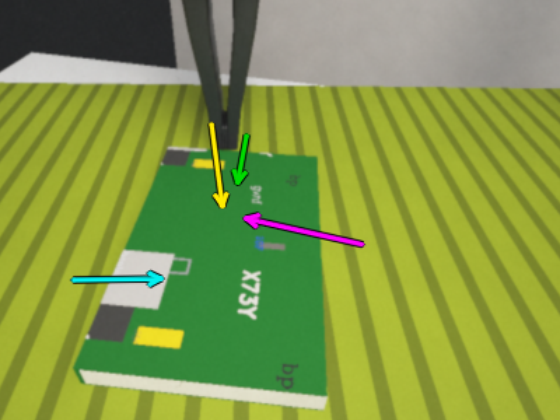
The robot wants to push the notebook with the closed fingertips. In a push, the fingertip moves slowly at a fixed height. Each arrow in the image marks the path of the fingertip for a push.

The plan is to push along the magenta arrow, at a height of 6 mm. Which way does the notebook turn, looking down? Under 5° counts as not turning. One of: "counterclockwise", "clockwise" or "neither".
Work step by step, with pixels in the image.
The push goes from (362, 244) to (246, 218).
In the image, it goes mostly left.
The center of mass is at (225, 244).
The push's line passes above the center of mass.
Pushing left, above the center of mass, turns it counterclockwise.
Answer: counterclockwise
